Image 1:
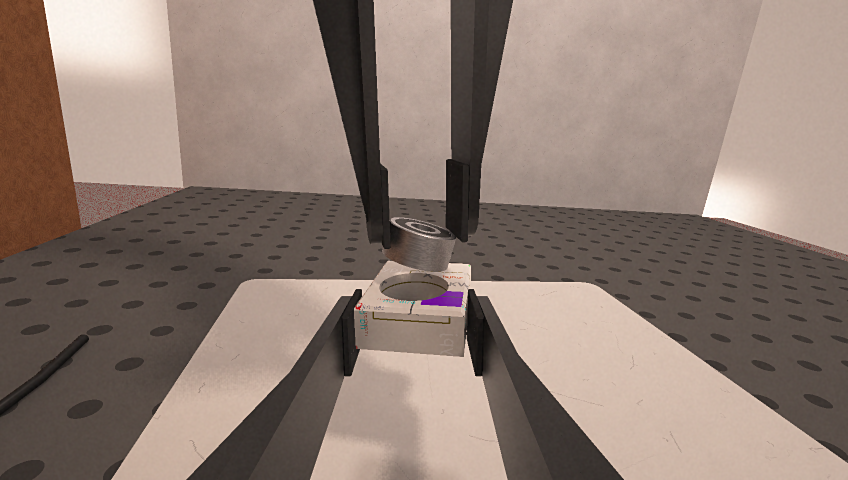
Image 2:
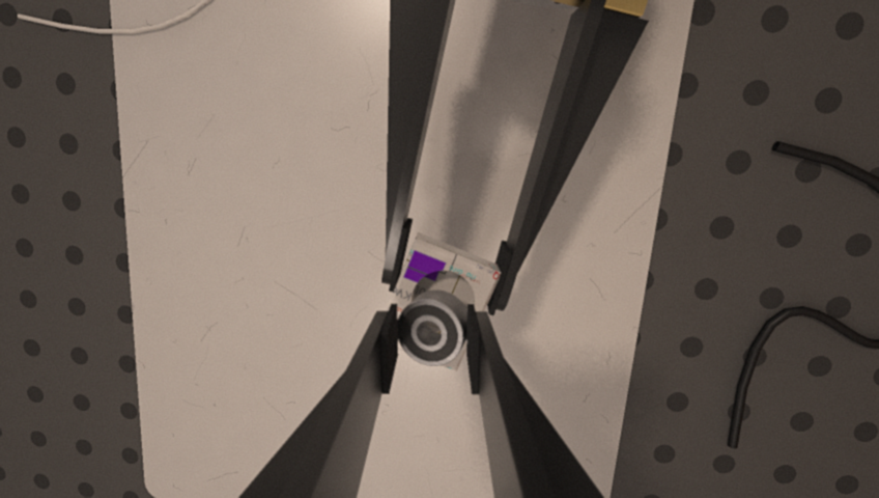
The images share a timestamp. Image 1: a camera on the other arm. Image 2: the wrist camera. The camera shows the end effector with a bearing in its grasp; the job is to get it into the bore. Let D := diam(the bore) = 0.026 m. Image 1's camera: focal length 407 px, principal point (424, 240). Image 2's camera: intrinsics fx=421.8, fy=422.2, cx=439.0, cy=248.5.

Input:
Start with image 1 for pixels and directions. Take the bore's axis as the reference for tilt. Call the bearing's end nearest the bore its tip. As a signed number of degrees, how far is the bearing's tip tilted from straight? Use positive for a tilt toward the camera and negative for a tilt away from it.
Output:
+3°

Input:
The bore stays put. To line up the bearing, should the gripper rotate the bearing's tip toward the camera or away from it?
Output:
Rotate the tip 3° away from the camera.

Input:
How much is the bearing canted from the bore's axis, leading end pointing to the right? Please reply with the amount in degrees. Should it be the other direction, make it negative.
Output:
-16

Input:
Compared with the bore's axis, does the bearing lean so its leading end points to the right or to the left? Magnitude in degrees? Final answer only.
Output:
Left, 16°

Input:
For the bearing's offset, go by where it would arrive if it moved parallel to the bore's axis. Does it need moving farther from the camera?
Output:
No.

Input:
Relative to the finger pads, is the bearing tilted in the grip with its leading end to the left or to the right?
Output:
Left
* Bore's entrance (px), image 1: (414, 285)
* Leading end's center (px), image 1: (415, 258)
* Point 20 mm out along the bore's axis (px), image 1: (412, 234)
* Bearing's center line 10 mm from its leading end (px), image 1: (421, 233)
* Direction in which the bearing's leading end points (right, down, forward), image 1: [-0.26, 0.94, 0.22]
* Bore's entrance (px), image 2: (443, 301)
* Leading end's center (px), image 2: (438, 321)
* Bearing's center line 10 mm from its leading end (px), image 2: (430, 331)
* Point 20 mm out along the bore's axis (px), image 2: (443, 319)
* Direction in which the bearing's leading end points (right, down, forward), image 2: [0.28, -0.19, 0.94]
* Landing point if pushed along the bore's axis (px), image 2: (438, 313)
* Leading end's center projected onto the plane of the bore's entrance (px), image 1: (415, 280)
